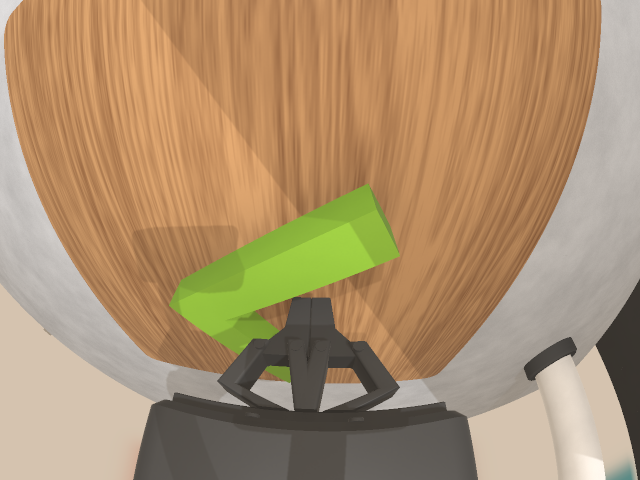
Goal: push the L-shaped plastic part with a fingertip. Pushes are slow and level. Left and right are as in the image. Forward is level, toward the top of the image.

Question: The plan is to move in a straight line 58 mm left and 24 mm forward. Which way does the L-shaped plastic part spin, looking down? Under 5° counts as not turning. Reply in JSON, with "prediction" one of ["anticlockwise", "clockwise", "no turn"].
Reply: {"prediction": "anticlockwise"}
